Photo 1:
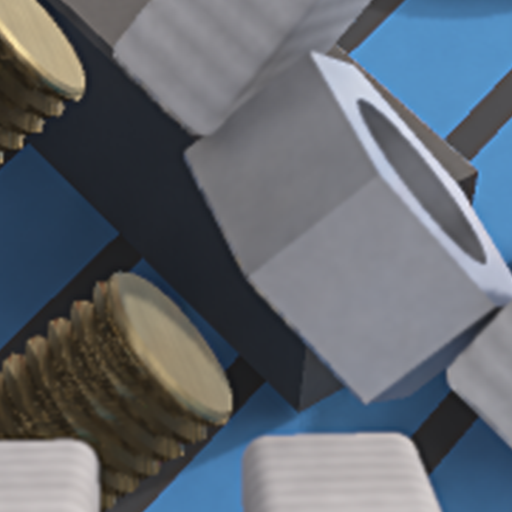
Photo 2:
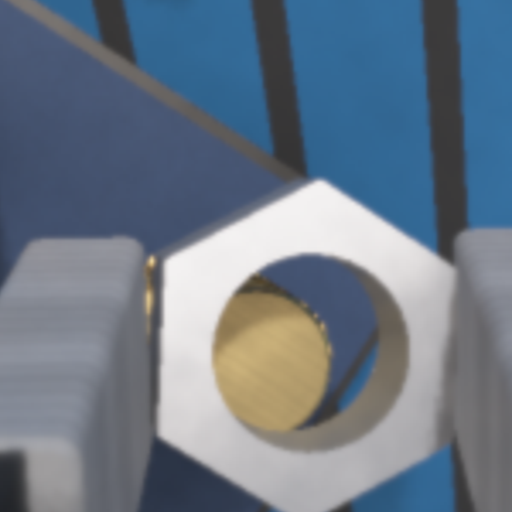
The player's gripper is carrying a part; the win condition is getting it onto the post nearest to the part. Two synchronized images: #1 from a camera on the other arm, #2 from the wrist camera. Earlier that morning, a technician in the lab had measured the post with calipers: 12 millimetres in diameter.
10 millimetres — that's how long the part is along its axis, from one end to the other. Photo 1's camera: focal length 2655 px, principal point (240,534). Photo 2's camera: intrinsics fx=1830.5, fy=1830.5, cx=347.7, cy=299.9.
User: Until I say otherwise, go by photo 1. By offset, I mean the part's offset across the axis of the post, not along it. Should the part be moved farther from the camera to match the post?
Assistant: No

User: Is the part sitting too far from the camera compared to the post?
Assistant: Yes

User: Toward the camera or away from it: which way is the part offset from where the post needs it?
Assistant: Away

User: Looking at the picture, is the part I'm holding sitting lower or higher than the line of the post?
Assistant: lower

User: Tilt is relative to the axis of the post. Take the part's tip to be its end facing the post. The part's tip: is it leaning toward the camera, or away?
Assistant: toward

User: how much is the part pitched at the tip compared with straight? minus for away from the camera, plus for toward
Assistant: +2°
